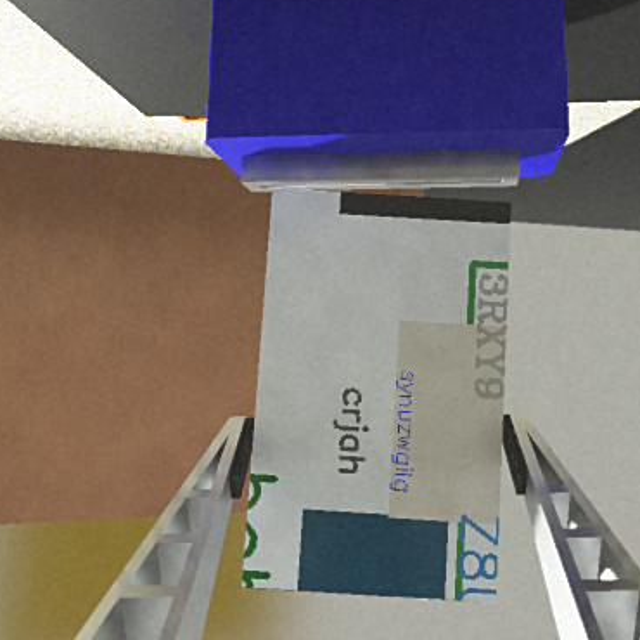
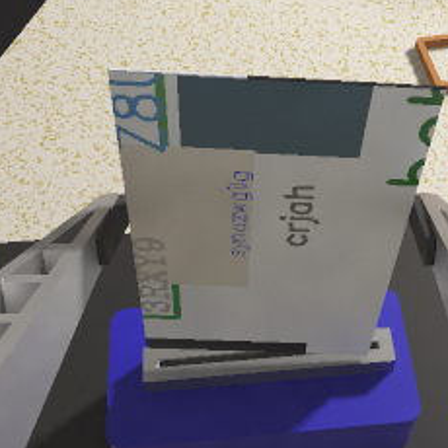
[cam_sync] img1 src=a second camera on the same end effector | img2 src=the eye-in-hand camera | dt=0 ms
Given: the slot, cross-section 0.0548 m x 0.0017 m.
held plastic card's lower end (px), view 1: (391, 195)
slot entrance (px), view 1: (379, 183)
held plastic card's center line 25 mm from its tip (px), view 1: (385, 306)
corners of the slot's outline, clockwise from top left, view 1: (263, 185), (498, 180), (498, 182), (265, 187)
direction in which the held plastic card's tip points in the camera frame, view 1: [0.06, -0.99, 0.12]
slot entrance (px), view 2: (269, 354)
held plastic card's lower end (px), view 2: (258, 350)
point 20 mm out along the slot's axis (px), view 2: (268, 315)
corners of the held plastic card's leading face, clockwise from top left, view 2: (153, 345), (361, 352), (361, 355), (153, 348)
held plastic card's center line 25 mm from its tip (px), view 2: (262, 293)
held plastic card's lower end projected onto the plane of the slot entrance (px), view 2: (258, 355)
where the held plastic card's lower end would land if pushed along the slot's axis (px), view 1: (391, 183)
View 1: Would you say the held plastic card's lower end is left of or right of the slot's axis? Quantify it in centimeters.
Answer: right, 0.3 cm
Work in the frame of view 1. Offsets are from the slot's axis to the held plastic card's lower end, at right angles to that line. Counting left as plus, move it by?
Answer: 3 mm
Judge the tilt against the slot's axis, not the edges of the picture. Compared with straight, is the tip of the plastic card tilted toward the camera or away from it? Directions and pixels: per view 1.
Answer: The tip is tilted 4.2° toward the camera.
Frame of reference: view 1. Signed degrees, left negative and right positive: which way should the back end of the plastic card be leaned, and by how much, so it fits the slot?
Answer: +3.3°
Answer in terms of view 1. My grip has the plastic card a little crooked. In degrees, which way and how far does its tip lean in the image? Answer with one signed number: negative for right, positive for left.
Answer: -3.3°
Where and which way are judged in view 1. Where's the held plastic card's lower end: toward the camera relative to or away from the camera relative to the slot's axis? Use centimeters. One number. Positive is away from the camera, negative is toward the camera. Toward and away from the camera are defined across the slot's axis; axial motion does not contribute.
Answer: 0.0
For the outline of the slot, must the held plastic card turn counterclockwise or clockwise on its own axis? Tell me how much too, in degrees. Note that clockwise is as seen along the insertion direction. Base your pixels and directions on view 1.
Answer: counterclockwise, 5.7 degrees
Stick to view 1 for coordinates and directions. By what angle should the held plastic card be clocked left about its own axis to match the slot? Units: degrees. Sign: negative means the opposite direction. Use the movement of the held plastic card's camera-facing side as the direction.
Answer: 5.7
